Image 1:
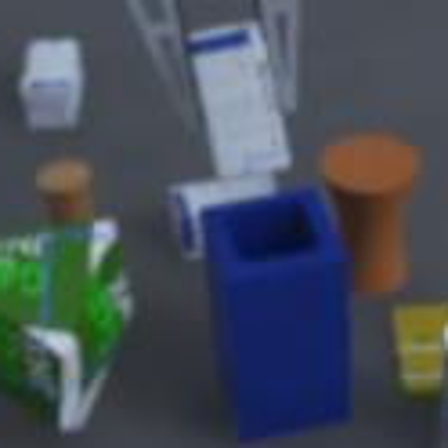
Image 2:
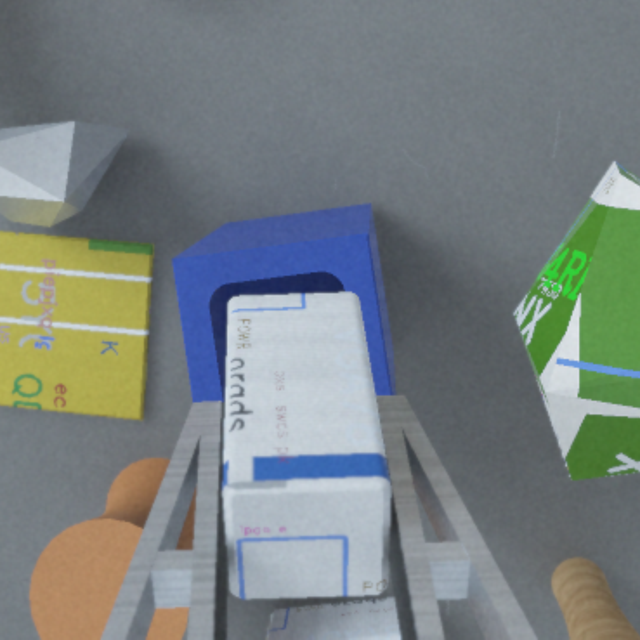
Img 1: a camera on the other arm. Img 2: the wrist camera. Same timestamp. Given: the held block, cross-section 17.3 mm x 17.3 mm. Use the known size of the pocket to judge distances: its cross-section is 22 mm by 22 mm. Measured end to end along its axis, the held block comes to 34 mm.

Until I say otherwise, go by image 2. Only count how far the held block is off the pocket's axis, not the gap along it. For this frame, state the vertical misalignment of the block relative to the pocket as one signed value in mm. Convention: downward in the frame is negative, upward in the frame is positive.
+5.7 mm
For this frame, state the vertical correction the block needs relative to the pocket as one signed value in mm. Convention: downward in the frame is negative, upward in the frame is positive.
-5.7 mm
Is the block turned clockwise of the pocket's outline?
Yes.
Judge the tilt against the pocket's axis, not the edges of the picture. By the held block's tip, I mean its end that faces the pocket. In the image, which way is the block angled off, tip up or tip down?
Tip up
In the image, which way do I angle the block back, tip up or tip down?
Tip down
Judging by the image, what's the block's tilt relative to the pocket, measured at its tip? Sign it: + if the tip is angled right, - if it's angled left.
-6.8°
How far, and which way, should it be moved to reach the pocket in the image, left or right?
3.7 mm left
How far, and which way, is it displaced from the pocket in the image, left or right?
3.7 mm right
